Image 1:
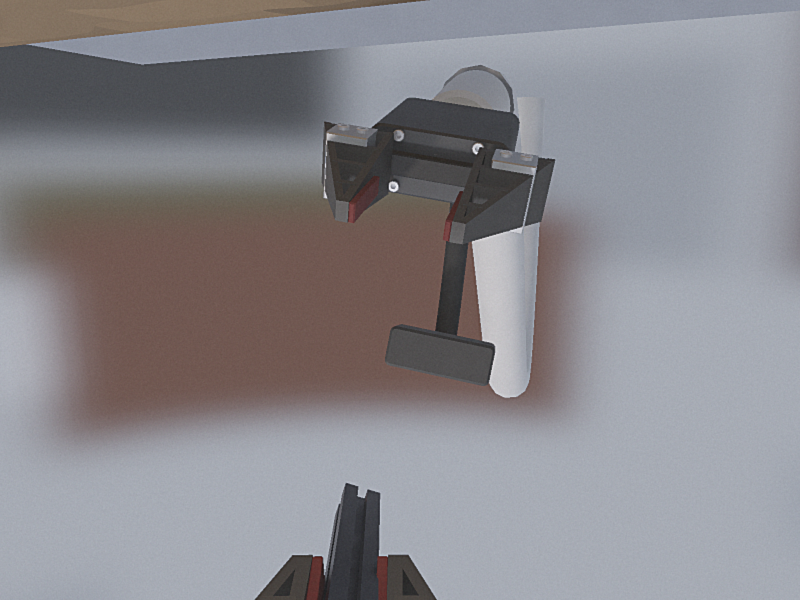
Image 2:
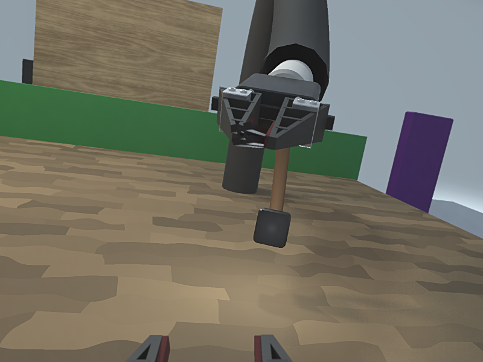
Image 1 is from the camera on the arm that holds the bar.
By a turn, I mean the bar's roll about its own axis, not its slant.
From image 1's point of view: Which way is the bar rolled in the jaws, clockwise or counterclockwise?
Clockwise
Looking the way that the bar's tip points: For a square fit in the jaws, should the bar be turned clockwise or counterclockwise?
Counterclockwise
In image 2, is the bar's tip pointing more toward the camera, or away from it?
Toward
